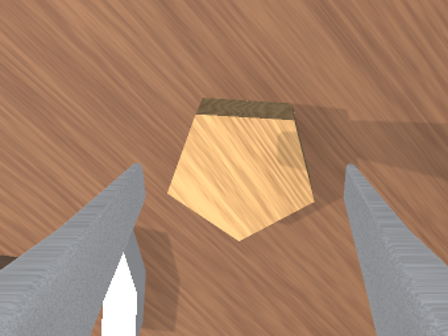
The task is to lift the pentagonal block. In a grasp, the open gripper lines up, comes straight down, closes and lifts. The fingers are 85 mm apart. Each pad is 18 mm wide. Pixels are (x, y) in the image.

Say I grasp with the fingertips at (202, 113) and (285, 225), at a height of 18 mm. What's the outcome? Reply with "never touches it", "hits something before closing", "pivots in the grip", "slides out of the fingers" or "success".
hits something before closing
